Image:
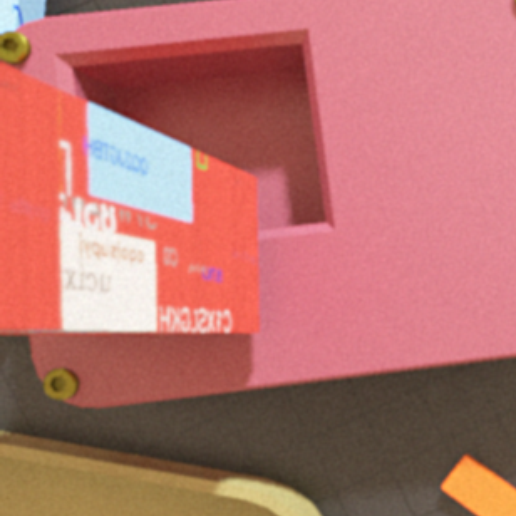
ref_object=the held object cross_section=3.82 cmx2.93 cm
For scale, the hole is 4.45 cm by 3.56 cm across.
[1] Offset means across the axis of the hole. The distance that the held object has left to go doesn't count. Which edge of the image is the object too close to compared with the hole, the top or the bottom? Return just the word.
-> bottom
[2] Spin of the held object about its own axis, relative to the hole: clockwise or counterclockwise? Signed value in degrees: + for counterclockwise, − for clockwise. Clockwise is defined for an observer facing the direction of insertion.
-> -6
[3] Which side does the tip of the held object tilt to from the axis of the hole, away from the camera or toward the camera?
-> Toward
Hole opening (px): (196, 143)
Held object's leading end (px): (158, 256)
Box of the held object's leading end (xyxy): [56, 178, 260, 334]
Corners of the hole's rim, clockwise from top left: (65, 63), (299, 39), (323, 221), (92, 248)
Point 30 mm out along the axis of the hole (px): (123, 106)
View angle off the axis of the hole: 23°
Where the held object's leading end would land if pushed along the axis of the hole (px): (167, 258)
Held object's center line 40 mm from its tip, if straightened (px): (40, 234)
